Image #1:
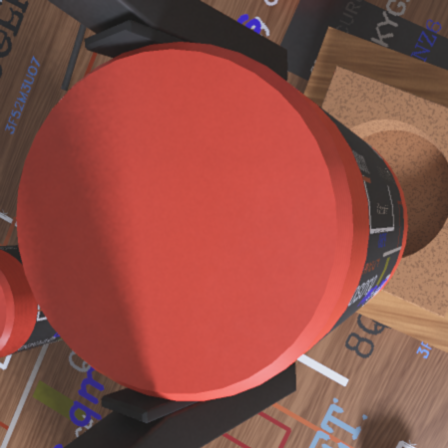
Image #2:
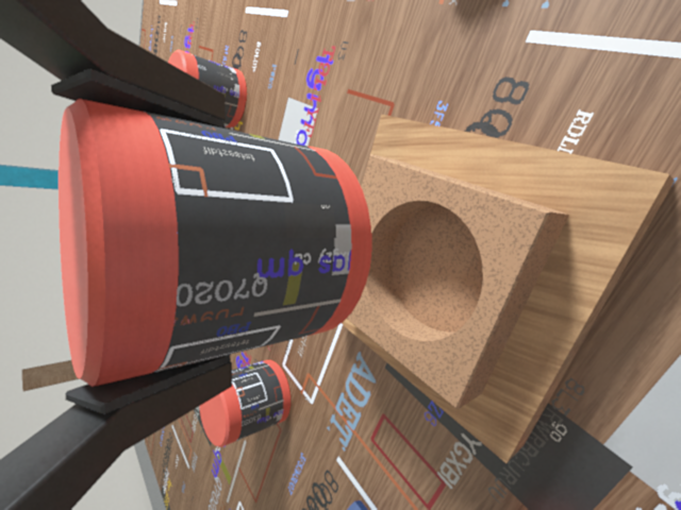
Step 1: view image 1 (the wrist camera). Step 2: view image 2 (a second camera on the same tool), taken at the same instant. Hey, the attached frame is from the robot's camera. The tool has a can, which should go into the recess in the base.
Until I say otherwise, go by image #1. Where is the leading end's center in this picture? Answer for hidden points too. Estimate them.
(314, 222)
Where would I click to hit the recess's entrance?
(382, 190)
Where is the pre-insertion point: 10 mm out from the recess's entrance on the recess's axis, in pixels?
(377, 189)
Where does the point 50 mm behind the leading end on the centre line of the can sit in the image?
(220, 224)
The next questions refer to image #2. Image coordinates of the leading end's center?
(310, 241)
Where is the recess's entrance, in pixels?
(414, 270)
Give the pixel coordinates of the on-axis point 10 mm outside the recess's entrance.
(402, 272)
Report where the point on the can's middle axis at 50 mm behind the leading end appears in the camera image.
(143, 244)
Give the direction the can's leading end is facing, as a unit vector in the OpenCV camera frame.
[0.75, -0.04, 0.66]
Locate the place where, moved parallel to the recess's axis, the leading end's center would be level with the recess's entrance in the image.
(426, 239)
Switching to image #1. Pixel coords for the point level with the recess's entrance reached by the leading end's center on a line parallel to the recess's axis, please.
(369, 221)
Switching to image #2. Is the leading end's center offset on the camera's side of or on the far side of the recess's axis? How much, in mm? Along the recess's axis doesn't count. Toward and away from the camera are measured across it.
Camera's side, 8 mm
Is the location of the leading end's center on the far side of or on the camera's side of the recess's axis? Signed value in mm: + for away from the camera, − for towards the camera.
-8
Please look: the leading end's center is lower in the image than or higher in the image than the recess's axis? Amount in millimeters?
Higher, 14 mm
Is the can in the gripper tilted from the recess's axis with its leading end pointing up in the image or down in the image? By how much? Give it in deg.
0°
